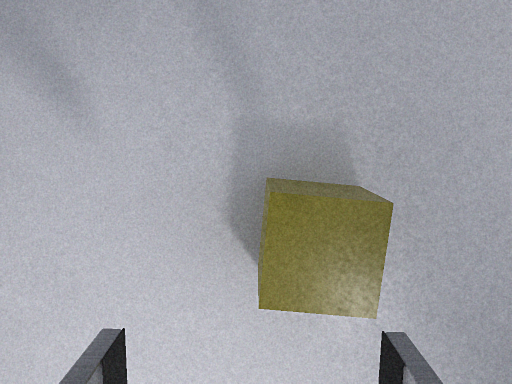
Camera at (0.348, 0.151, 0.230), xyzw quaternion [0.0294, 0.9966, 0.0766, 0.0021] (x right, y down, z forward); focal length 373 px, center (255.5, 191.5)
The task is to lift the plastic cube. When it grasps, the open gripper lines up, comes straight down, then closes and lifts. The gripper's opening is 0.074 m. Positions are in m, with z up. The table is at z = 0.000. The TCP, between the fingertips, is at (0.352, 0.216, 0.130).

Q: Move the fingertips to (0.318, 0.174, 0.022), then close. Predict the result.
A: It slips out as the fingers close.

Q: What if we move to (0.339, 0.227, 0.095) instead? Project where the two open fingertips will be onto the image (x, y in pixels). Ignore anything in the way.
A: (194, 326) and (384, 328)

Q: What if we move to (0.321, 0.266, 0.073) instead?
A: (249, 379) and (408, 381)
